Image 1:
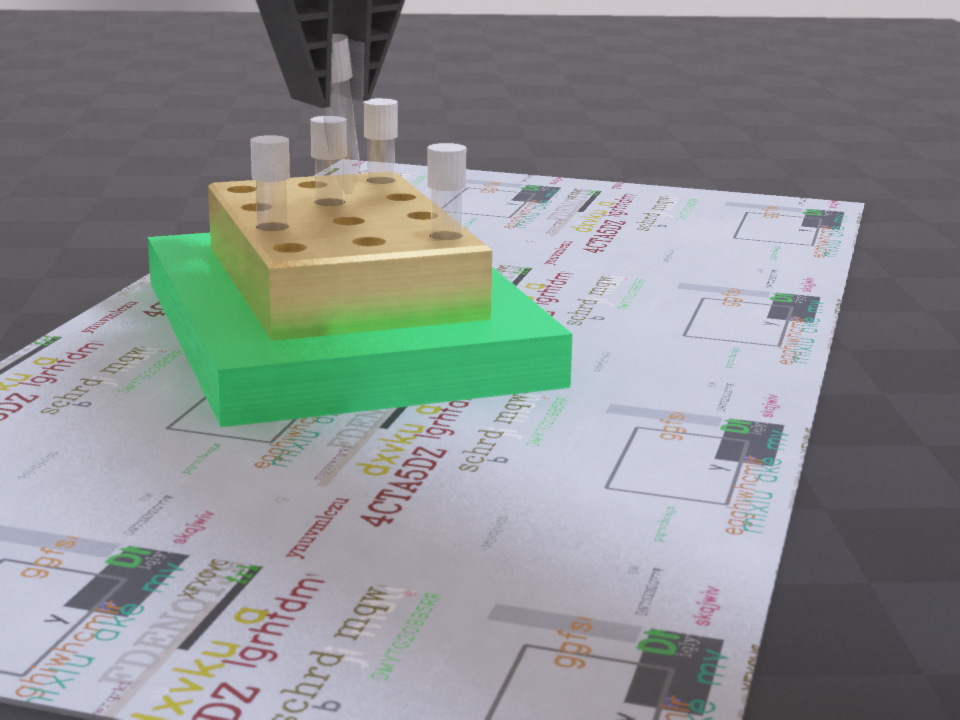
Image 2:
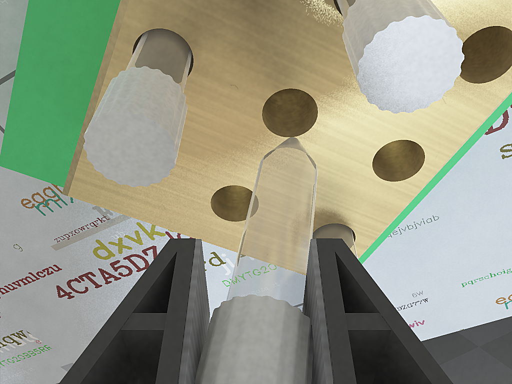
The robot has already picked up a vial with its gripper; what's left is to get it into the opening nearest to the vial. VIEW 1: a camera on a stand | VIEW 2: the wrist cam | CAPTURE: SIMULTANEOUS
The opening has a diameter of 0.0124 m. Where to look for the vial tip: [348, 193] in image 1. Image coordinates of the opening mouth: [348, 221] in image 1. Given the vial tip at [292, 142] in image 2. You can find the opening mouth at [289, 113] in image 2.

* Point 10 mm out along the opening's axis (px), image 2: [292, 138]
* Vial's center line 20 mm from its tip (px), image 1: [342, 143]
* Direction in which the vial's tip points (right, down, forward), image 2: [0.15, -0.63, 0.76]
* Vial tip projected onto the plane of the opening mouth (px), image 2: [289, 115]
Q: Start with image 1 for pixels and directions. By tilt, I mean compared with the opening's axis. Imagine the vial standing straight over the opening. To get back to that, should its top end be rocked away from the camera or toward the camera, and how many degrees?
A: Away from the camera, 6 degrees.
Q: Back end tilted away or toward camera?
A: toward
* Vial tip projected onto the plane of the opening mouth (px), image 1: [349, 221]
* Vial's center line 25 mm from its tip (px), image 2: [279, 226]
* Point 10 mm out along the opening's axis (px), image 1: [348, 195]
